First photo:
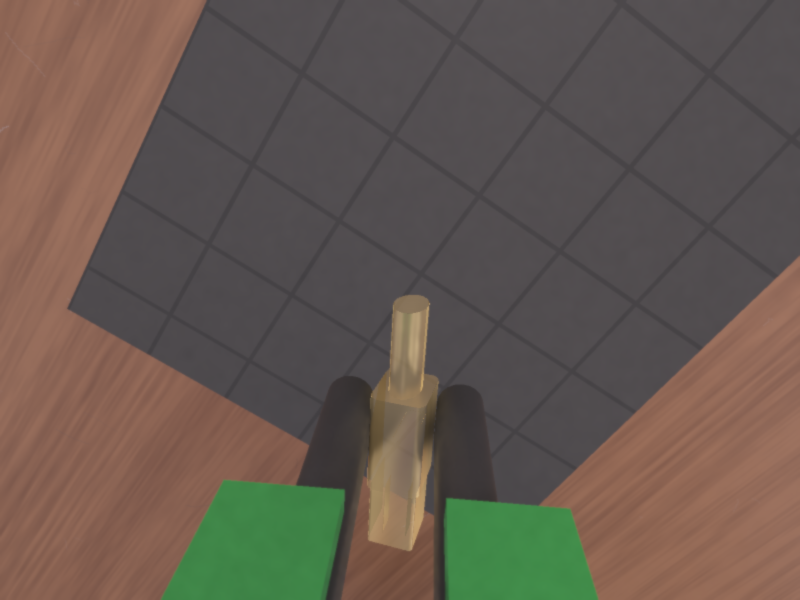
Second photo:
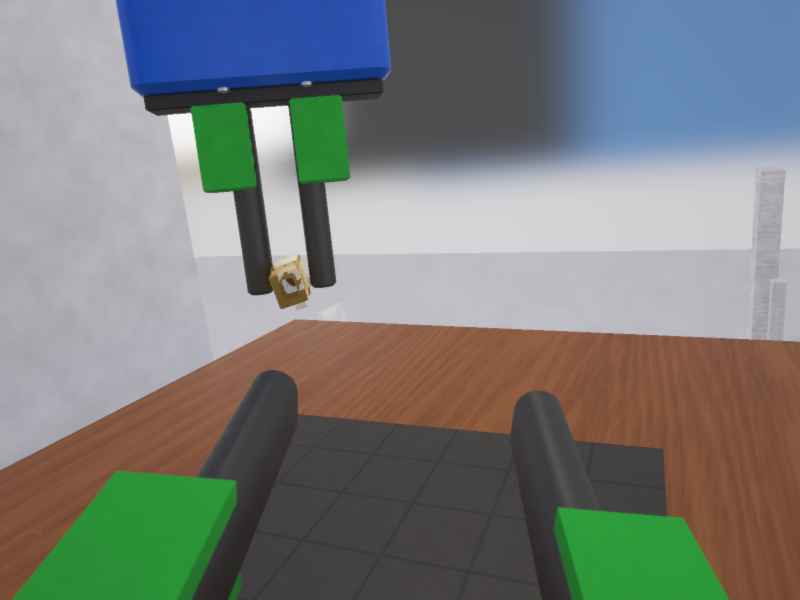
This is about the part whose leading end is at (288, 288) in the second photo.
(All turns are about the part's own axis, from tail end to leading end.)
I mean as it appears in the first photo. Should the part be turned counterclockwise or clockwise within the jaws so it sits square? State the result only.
counterclockwise
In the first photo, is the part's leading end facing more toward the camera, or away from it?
away
